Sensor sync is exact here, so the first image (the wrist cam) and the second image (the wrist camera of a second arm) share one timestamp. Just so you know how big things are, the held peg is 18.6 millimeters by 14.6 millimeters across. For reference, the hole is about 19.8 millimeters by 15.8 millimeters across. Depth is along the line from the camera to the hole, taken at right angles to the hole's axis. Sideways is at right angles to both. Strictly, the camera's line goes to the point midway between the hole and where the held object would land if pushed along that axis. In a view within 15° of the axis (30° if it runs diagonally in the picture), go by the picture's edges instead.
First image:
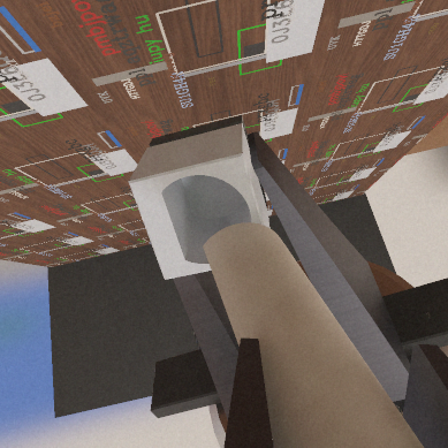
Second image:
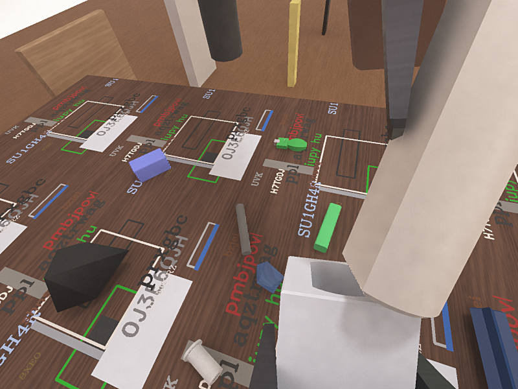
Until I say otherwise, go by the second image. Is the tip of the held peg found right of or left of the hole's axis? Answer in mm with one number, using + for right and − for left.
7.2
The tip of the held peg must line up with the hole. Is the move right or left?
Left
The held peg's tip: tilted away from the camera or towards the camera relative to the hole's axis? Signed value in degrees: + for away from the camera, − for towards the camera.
1
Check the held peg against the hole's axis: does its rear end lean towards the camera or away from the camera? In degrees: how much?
Towards, 1 degree
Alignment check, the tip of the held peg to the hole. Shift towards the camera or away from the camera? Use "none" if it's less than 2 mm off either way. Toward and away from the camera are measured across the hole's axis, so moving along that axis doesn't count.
Away
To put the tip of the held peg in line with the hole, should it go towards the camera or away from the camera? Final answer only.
Away
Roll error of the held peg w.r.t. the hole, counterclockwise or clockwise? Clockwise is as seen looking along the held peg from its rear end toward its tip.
Counterclockwise
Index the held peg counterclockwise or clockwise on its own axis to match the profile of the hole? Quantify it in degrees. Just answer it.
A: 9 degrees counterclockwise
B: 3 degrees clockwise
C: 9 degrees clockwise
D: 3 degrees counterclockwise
B
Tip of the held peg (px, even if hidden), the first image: [239, 262]
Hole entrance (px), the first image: [201, 220]
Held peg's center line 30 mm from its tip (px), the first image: [307, 405]
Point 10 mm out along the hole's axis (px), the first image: [196, 251]
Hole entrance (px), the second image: [338, 275]
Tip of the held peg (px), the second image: [377, 283]
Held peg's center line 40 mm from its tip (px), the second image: [481, 54]
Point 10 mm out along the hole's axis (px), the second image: [341, 231]
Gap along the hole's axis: 2.6 mm
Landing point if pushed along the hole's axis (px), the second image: [375, 297]
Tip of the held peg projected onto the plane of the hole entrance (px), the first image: [239, 254]
